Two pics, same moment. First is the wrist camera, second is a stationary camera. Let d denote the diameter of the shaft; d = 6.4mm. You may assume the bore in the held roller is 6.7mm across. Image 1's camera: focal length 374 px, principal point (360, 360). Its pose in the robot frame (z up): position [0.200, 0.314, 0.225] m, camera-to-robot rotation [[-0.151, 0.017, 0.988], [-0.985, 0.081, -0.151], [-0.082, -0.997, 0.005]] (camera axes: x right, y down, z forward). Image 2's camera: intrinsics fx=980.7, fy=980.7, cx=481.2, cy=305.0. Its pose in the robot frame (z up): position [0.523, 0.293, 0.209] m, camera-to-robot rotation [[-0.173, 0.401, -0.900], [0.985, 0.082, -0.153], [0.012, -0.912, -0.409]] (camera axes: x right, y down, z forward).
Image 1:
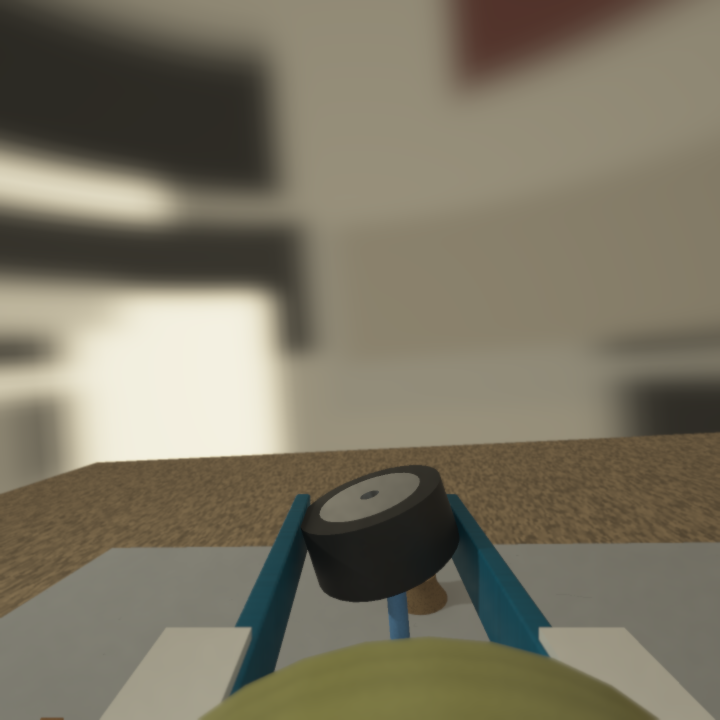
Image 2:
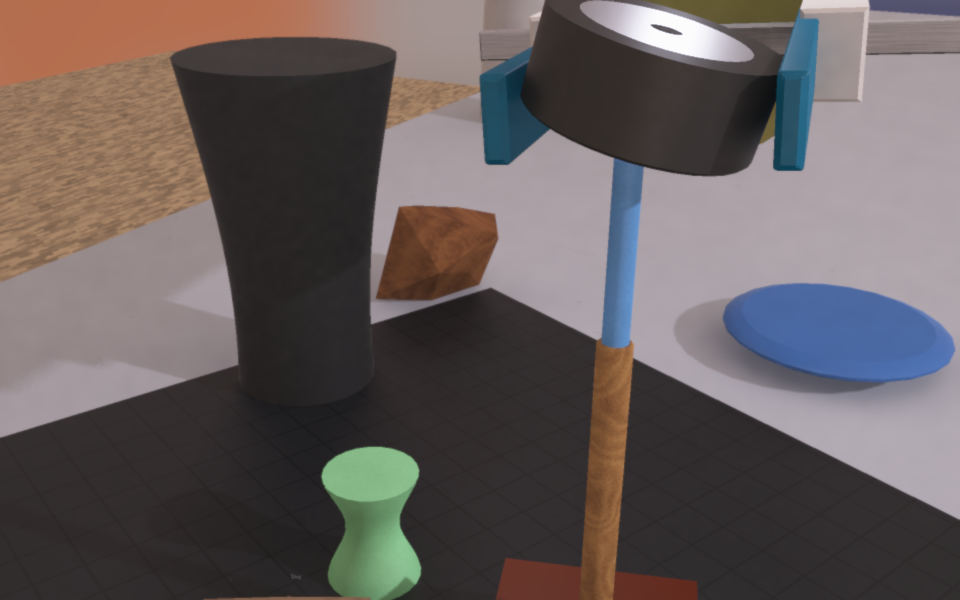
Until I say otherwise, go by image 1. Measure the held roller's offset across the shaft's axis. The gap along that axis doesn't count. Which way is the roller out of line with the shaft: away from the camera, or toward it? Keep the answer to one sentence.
It is out of line away from the camera.
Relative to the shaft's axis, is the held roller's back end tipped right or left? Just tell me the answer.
Left
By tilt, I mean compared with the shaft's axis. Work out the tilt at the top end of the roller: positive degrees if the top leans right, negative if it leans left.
-14°
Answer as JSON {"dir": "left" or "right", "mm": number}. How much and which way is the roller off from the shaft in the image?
{"dir": "left", "mm": 1.5}
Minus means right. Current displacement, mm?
1.5 mm
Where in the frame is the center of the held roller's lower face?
(388, 552)
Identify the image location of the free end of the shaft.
(395, 583)
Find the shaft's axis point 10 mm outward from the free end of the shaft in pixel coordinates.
(393, 552)
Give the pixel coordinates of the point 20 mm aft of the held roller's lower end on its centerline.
(369, 495)
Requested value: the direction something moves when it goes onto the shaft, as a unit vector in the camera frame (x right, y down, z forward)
[0.08, 1.00, 0.00]
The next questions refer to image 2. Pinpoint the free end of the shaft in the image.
(629, 160)
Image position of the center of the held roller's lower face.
(634, 126)
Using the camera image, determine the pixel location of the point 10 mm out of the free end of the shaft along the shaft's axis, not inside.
(632, 113)
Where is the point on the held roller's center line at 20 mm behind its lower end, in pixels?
(666, 30)
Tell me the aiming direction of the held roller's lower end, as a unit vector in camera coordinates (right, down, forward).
[-0.23, 0.85, 0.48]
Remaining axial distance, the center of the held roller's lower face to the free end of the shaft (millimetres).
8.2 mm
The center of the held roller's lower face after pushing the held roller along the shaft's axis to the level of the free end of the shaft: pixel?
(631, 165)
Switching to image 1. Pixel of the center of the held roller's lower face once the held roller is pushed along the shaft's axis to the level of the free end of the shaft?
(390, 577)
